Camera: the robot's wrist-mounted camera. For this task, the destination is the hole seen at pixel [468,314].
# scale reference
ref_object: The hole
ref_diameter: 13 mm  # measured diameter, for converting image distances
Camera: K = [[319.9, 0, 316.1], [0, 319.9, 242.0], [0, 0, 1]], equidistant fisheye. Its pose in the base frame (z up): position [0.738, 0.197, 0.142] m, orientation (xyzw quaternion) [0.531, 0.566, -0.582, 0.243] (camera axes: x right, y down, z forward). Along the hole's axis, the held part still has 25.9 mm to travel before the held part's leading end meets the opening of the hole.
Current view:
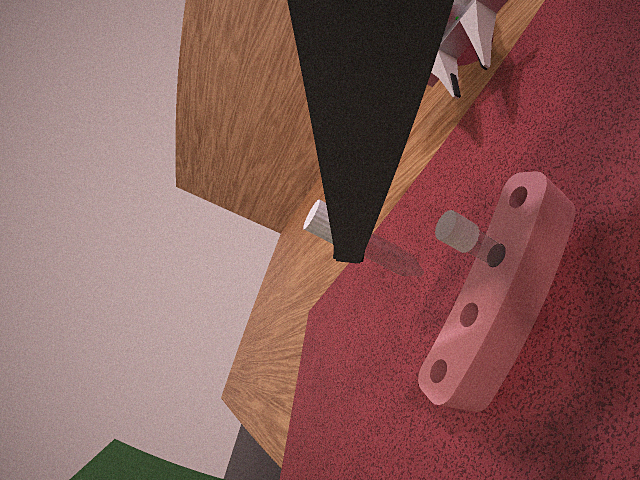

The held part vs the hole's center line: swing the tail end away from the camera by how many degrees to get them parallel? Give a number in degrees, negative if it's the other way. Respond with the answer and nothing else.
1
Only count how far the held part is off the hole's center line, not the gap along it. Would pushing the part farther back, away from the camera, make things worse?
Yes
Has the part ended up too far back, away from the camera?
Yes
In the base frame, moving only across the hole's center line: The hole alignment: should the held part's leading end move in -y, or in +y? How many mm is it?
+y, 12.6 mm
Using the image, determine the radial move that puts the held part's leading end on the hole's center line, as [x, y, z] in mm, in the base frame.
[14.7, 12.6, 0.0]
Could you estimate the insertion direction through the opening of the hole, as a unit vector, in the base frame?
[0.00, 0.00, -1.00]
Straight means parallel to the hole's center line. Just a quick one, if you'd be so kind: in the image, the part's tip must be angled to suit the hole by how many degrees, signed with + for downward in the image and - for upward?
-3°
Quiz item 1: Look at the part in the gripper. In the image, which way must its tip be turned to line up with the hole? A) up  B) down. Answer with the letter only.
A
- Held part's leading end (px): (422, 273)
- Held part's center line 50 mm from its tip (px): (339, 228)
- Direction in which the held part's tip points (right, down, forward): [0.87, 0.44, 0.23]
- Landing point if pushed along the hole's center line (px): (457, 290)
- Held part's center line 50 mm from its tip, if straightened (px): (336, 233)
